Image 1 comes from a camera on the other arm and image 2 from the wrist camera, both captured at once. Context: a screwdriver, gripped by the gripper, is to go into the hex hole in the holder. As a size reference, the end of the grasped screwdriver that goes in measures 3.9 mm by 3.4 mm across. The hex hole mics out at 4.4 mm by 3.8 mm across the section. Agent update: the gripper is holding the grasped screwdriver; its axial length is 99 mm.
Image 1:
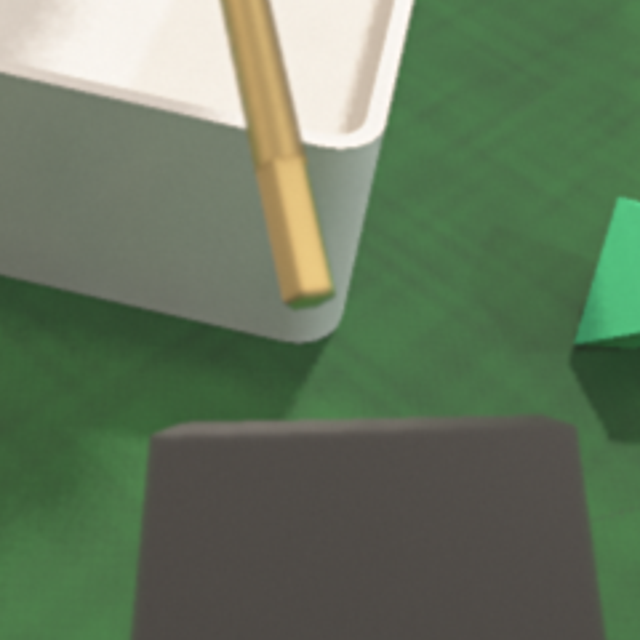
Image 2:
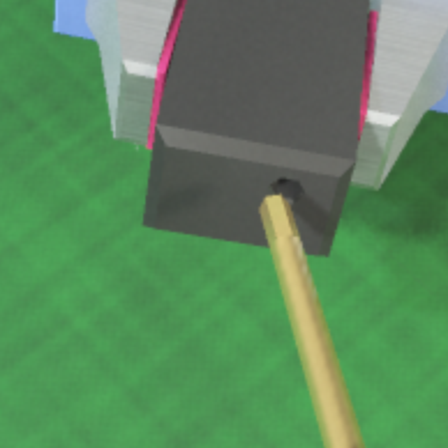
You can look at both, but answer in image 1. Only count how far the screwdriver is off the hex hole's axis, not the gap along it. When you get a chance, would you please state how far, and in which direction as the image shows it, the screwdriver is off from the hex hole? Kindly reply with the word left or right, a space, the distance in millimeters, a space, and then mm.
right 1.5 mm
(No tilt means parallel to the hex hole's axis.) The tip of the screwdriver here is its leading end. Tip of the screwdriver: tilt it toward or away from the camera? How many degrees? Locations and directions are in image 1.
Toward, 16°
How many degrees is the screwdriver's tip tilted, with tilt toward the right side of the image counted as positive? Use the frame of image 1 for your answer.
13°
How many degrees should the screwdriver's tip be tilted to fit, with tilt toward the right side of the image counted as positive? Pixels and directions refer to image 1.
-13°
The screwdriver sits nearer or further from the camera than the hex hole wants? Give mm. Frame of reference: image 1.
Nearer, 5.4 mm.
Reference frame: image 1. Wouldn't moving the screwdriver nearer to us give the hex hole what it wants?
No
